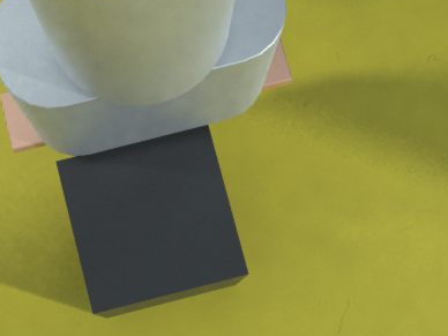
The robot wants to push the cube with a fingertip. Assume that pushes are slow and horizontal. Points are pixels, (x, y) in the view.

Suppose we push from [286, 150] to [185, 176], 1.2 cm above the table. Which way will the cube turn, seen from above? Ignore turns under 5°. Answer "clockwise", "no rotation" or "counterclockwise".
counterclockwise
